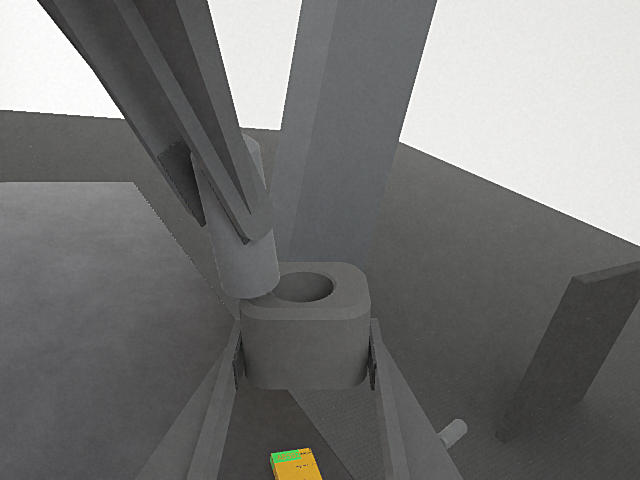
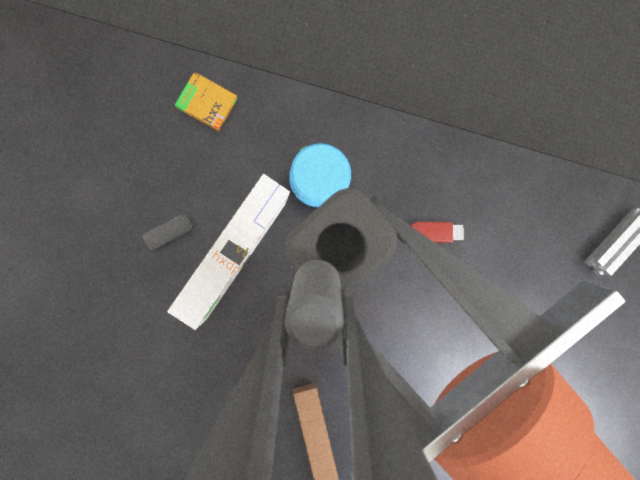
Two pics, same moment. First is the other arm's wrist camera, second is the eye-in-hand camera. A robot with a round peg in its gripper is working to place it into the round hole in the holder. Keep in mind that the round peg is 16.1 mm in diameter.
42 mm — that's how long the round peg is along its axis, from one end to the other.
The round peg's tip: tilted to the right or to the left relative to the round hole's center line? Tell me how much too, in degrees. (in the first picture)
5 degrees right
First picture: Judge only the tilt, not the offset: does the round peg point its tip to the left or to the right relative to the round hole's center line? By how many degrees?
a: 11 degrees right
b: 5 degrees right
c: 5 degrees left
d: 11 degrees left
b
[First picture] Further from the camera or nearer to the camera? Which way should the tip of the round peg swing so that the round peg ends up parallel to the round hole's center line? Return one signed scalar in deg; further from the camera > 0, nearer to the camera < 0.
-5
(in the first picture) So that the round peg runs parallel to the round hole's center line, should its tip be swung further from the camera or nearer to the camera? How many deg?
5 degrees nearer
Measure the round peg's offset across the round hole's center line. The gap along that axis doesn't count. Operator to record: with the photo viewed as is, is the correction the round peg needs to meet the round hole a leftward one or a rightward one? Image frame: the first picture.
Rightward
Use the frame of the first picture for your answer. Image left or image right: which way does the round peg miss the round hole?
Image left
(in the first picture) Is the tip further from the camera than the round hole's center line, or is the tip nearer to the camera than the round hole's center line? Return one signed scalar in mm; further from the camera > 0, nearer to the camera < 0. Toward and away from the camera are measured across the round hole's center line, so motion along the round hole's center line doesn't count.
-1.5
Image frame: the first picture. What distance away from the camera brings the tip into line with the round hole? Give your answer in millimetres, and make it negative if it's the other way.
1.5
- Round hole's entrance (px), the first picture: (302, 284)
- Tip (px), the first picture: (252, 286)
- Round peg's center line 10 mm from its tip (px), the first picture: (246, 256)
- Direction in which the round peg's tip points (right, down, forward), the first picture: [0.08, 0.86, 0.51]
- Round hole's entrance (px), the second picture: (340, 247)
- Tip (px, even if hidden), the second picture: (317, 280)
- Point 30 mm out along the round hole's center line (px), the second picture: (343, 257)
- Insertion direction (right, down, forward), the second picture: [0.02, -0.09, 1.00]
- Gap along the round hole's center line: 0.9 mm
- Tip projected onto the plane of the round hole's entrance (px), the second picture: (317, 279)
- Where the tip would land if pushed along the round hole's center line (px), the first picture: (252, 289)
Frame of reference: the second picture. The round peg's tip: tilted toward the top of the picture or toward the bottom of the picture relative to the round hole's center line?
Up
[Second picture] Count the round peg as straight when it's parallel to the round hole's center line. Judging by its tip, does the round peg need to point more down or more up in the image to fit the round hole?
down
